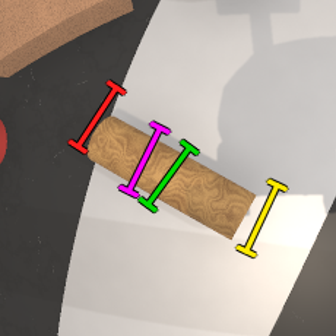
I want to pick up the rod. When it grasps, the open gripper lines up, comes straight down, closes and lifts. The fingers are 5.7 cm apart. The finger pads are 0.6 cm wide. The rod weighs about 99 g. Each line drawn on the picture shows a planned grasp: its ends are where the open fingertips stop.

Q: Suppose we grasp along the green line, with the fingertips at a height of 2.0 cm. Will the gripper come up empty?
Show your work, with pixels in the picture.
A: Open fingertips: (147, 204) and (189, 147)
Way in: clear.
The fingers overlap it by 2.0 cm from their tips.
Width at the pads: 4.0 cm
Once gripped, the pads press on it about 10° from head-on.
Weight: about 99 g
Center of mass: (169, 176), 0.1 cm horizontally from the middle of where it's gripped
The pads can hold that.
Answer: No
